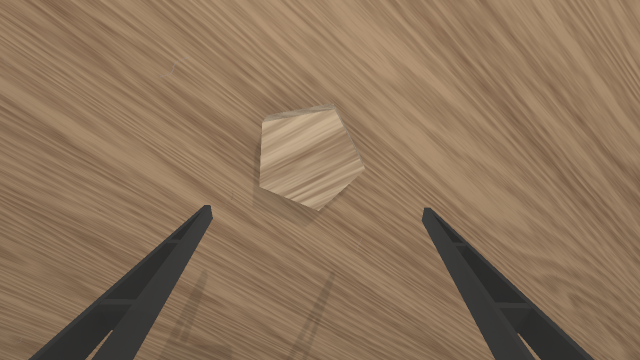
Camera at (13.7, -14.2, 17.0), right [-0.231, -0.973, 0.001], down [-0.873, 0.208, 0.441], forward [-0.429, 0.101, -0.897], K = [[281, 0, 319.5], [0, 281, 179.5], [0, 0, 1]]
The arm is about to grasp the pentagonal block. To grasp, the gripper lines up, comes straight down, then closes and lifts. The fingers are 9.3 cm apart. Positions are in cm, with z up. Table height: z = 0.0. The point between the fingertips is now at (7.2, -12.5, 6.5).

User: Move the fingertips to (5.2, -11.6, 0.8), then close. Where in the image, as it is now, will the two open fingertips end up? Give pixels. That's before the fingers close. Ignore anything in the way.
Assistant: (240, 191) and (382, 193)

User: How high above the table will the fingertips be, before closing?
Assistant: 0.8 cm

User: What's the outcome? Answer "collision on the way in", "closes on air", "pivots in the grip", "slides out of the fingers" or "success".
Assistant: slides out of the fingers

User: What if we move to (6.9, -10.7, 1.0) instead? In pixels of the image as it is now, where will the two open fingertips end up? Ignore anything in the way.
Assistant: (217, 172) and (365, 174)

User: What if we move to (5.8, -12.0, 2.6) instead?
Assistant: (235, 195) and (393, 197)

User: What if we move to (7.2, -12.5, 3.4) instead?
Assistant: (231, 180) and (403, 182)

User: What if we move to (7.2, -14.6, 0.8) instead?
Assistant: (275, 154) and (425, 156)

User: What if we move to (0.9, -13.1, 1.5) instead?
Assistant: (280, 244) and (414, 246)

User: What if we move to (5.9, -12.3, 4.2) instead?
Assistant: (233, 209) and (407, 211)

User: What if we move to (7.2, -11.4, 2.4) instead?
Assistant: (218, 176) and (380, 178)
